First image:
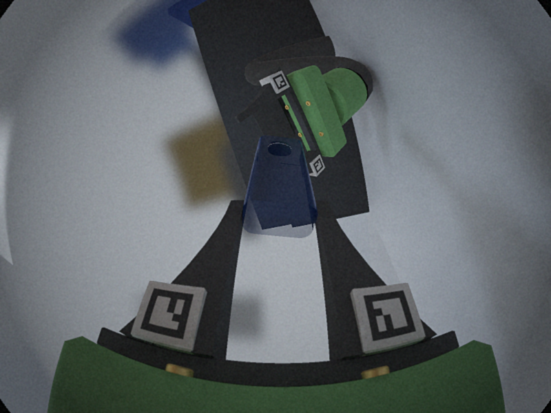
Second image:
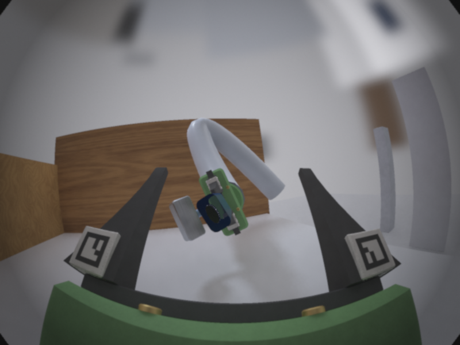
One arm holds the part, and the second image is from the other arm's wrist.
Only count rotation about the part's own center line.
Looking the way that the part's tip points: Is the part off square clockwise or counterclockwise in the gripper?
Clockwise
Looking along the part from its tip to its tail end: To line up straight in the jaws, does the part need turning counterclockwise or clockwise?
Clockwise
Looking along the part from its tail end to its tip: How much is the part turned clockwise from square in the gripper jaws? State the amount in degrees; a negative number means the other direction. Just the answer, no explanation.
7
